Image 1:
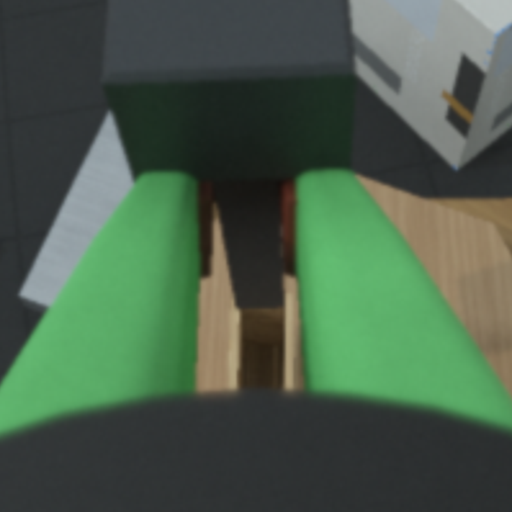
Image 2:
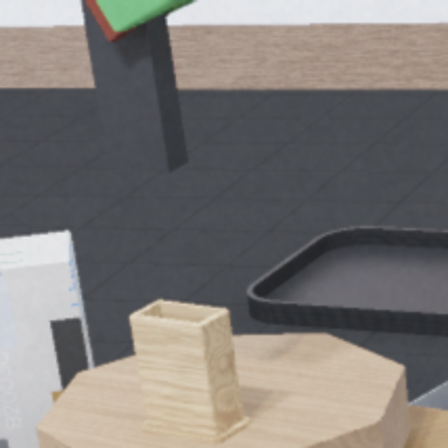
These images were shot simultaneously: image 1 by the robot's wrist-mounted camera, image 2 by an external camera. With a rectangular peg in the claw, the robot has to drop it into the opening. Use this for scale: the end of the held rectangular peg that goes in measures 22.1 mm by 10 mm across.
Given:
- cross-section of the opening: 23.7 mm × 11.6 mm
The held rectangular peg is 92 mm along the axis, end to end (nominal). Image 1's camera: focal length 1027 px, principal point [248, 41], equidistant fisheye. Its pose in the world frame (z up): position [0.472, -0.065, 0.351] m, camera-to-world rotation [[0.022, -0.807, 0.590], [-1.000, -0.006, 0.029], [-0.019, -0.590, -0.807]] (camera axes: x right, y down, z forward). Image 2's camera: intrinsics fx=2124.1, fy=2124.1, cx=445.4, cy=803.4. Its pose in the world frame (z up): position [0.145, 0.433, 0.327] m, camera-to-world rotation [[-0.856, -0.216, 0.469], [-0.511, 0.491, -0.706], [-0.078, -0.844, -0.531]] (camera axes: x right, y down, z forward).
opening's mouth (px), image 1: [261, 344]
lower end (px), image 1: [259, 258]
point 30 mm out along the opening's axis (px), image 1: [260, 299]
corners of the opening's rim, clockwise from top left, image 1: [239, 299], [286, 300], [285, 391], [236, 390]
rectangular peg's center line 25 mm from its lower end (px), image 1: [253, 204]
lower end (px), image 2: [148, 164]
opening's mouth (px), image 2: [179, 312]
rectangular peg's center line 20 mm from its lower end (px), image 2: [137, 96]
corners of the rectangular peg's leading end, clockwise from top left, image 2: [108, 166], [128, 156], [188, 162], [169, 172]
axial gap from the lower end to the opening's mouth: 45.3 mm
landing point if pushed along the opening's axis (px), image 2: [170, 311]
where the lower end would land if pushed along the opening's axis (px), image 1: [261, 333]
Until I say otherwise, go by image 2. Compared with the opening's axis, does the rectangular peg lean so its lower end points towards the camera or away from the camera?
away
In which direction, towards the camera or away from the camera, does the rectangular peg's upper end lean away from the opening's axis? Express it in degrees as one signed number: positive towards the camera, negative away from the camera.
2
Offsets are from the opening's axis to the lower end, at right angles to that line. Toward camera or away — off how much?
1.8 mm away from the camera.
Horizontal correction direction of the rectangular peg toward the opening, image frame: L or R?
R
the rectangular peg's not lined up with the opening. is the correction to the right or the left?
to the right
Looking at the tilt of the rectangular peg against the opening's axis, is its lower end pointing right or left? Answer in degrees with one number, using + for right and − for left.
1
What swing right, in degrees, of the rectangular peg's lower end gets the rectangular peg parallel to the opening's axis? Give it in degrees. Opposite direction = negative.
-1
